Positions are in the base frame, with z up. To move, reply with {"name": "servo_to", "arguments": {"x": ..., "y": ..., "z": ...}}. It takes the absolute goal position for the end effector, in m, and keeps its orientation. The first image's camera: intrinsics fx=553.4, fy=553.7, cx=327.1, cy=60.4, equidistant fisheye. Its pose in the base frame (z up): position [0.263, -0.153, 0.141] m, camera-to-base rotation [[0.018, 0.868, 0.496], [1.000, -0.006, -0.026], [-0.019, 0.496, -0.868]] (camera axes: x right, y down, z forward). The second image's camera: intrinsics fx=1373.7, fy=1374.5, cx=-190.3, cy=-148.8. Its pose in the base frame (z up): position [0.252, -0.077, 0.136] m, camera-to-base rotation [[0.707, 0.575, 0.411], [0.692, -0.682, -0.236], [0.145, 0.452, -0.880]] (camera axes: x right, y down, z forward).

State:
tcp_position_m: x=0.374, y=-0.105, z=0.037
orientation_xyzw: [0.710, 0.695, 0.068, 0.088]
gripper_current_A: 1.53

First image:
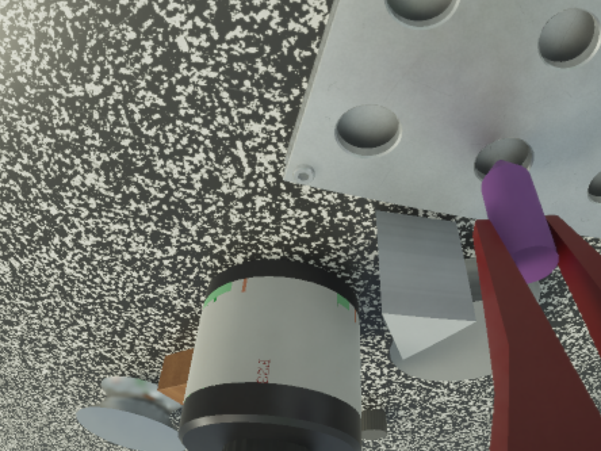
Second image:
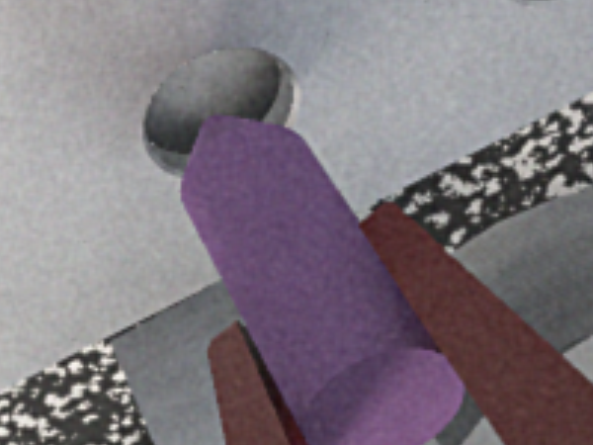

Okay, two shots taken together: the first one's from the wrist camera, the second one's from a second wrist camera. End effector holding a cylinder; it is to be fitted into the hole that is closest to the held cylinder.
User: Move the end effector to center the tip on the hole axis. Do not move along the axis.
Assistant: {"name": "servo_to", "arguments": {"x": 0.374, "y": -0.104, "z": 0.037}}
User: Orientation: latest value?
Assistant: [0.710, 0.695, 0.068, 0.088]
